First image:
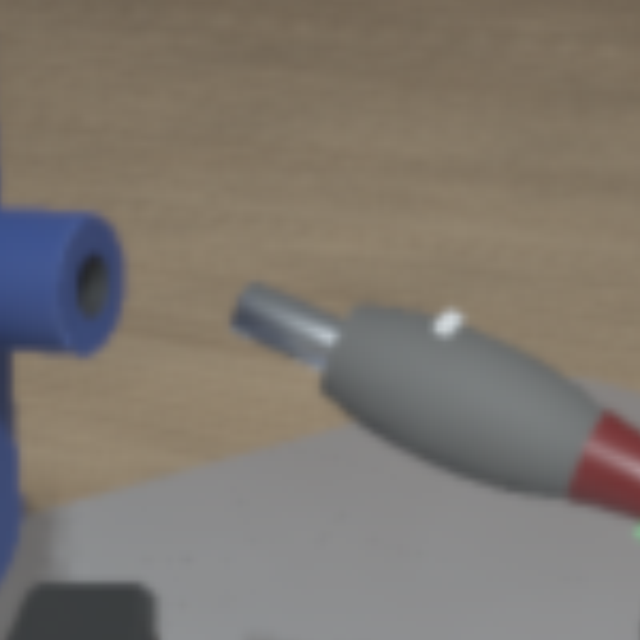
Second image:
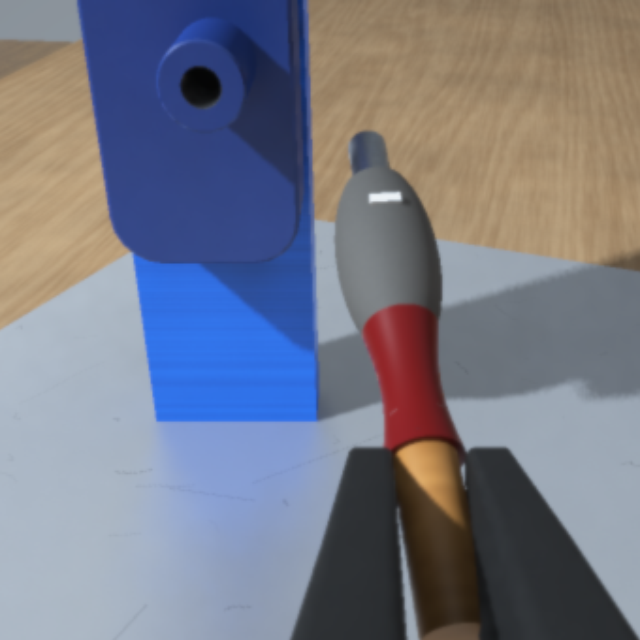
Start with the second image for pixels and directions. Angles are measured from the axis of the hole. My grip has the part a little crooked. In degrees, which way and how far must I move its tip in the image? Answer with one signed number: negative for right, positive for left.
-12°

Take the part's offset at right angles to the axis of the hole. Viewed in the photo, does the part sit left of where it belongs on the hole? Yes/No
No

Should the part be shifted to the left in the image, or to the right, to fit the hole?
It should be shifted to the left.

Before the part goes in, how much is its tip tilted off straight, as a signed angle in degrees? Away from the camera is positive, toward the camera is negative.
-18°

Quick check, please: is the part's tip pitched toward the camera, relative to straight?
Yes

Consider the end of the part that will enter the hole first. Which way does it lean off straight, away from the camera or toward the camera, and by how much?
Toward the camera, 18°
